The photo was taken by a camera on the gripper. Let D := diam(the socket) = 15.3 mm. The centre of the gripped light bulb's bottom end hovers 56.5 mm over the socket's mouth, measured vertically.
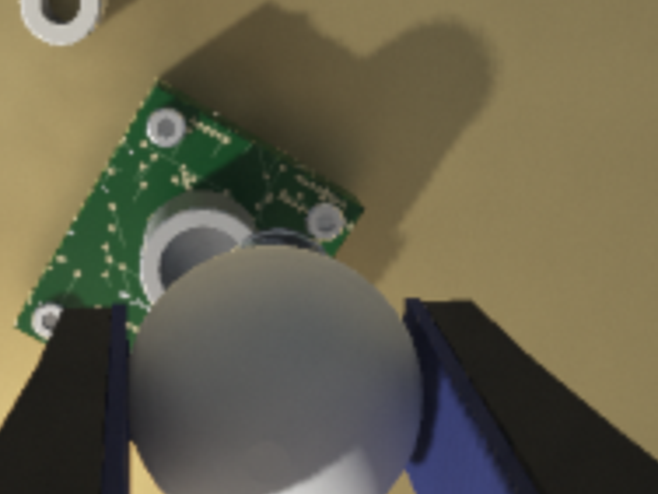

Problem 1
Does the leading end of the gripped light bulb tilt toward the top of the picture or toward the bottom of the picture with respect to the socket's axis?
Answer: up
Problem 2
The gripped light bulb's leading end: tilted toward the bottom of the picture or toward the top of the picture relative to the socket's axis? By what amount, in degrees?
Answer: up, 2.7 degrees
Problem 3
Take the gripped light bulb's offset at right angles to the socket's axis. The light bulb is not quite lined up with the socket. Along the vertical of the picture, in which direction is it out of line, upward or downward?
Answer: Upward
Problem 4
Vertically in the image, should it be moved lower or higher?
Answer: Lower
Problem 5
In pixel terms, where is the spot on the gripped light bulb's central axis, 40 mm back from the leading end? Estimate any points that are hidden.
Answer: (268, 443)
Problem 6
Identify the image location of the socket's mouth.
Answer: (202, 269)
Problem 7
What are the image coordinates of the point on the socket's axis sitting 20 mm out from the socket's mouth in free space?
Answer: (205, 305)
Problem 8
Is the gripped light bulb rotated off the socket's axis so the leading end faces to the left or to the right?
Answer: right
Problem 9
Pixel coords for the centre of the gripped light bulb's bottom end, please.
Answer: (278, 283)
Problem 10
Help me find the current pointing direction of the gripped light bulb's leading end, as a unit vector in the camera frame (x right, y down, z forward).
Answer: [0.13, -0.29, 0.95]
